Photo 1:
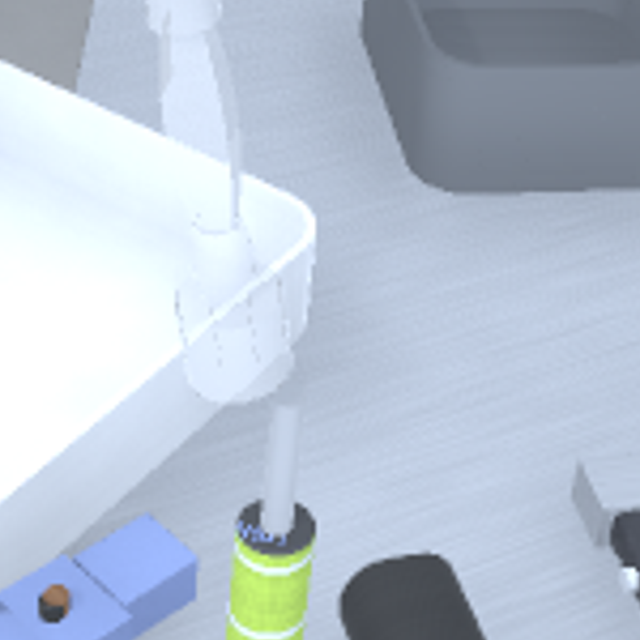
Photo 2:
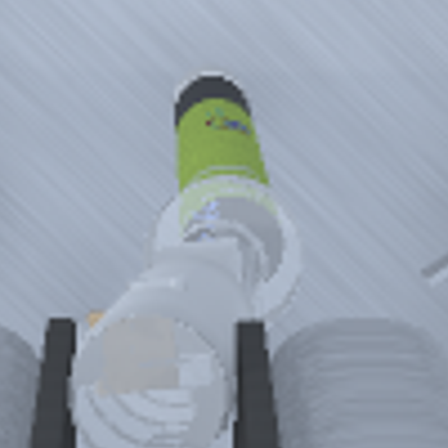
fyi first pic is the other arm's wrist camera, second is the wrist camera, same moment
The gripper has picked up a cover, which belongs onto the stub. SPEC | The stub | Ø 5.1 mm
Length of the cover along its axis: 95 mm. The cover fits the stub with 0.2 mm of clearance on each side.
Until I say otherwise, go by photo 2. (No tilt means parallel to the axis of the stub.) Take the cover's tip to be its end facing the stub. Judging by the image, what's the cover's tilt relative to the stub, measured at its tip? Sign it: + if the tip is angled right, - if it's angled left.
3.4°
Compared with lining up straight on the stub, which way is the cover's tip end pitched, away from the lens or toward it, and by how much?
Away from the lens, 9.8°
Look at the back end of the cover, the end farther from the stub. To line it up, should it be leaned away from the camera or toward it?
Away
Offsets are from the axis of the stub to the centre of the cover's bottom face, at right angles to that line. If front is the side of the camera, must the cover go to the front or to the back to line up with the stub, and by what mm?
To the back, 7.8 mm.
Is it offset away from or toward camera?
Toward
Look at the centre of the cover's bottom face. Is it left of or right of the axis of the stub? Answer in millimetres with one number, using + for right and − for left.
-0.5
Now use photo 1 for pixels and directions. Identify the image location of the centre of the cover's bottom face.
[239, 367]
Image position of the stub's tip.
[289, 395]
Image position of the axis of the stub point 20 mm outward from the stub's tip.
[300, 290]
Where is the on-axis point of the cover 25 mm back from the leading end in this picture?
[219, 236]
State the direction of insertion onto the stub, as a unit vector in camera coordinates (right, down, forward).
[-0.12, 0.85, 0.51]
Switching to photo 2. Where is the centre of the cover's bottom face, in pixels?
[228, 249]
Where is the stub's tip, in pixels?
[242, 307]
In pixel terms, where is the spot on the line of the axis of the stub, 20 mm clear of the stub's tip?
[250, 363]
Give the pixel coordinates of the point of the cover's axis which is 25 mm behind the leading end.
[215, 272]
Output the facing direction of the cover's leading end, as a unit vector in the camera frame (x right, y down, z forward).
[0.05, -0.03, 1.00]
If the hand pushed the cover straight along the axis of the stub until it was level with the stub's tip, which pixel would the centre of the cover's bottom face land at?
[227, 239]
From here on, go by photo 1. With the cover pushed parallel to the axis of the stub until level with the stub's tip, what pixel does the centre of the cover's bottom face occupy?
[238, 389]
